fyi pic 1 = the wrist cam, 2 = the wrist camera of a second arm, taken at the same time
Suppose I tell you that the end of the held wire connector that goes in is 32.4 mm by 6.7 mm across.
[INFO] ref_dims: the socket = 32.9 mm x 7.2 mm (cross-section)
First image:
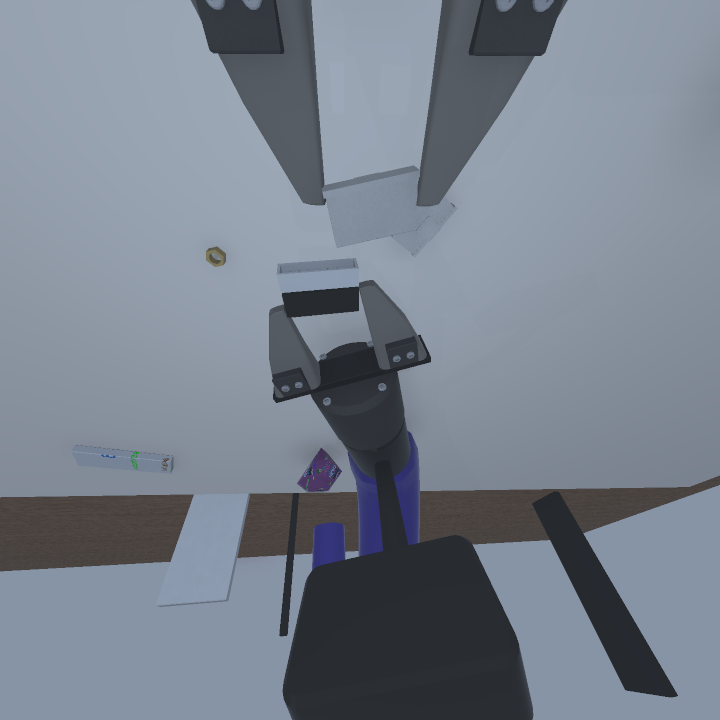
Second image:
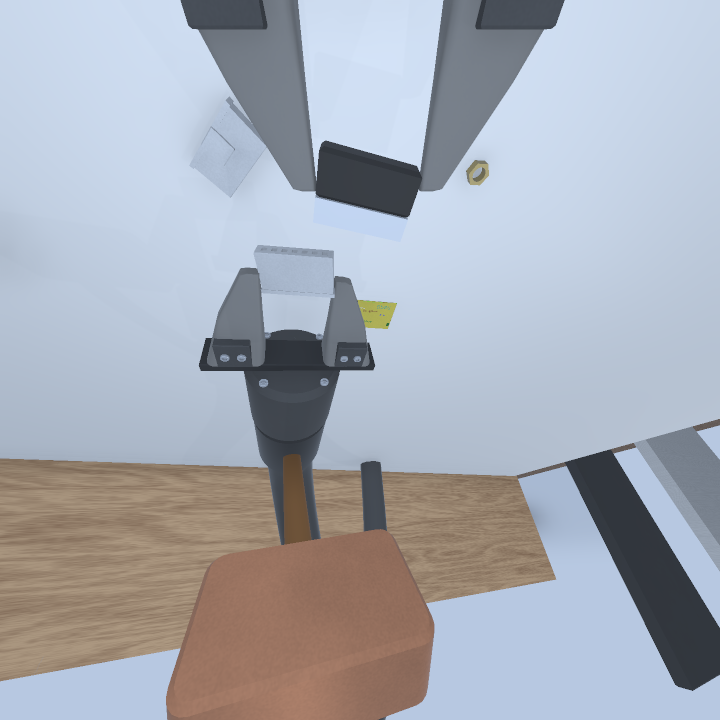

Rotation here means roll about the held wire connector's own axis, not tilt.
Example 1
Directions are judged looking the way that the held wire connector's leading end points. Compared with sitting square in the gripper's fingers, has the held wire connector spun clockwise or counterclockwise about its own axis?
Counterclockwise
